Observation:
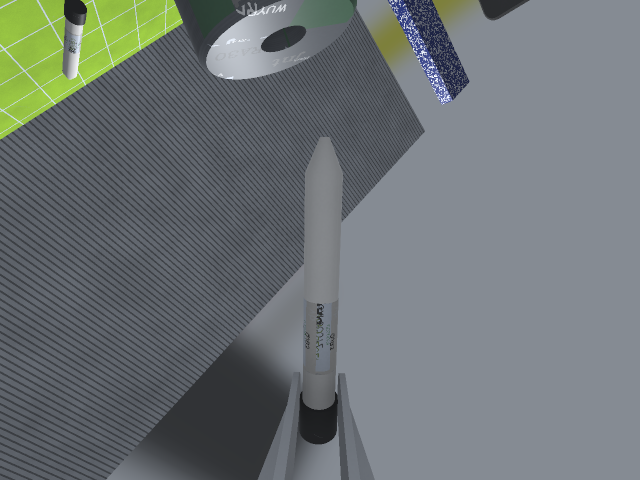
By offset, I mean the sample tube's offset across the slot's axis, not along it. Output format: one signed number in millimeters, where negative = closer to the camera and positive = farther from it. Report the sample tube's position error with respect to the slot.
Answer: 2.8
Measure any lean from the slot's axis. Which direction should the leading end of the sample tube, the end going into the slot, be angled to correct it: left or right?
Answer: left
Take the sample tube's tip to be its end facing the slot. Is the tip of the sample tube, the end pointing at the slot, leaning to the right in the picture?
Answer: Yes
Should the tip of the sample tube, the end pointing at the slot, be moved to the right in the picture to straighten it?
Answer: No
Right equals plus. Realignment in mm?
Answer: -2.2 mm
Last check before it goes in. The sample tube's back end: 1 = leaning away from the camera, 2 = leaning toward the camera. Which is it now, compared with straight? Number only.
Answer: 2
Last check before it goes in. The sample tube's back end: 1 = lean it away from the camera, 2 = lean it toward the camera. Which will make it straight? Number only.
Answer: 1
